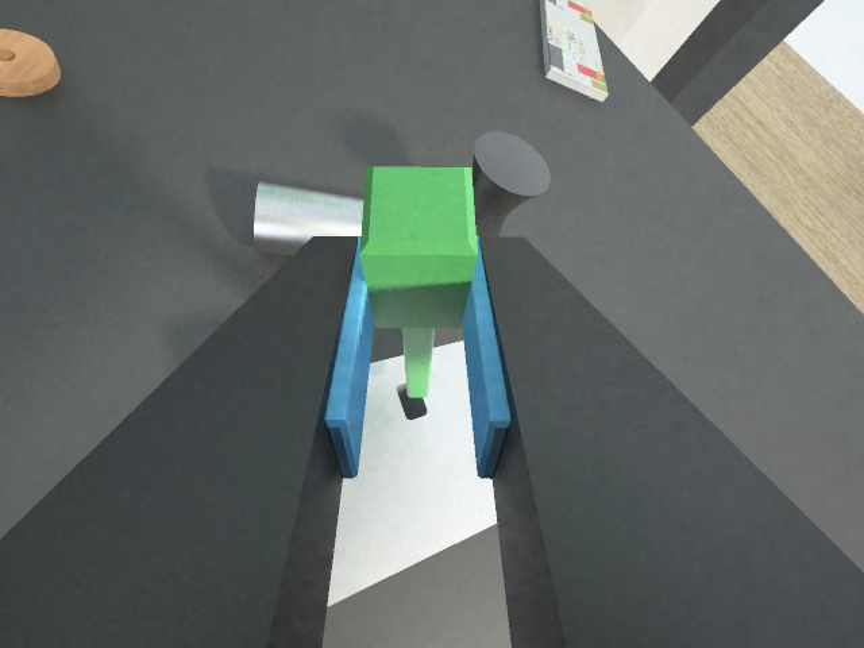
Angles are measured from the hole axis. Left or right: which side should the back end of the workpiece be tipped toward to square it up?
Right
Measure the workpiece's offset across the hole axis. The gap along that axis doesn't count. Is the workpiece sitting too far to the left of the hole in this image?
Yes
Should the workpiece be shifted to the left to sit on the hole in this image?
No
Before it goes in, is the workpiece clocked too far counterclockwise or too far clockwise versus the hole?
clockwise
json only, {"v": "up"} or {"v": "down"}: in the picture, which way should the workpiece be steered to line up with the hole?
{"v": "down"}
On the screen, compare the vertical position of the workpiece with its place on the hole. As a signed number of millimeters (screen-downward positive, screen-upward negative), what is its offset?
-2.3 mm
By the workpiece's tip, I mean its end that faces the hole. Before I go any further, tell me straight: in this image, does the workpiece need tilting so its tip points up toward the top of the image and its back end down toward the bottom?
No
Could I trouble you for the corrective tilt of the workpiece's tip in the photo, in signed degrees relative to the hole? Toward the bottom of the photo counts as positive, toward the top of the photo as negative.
+2°
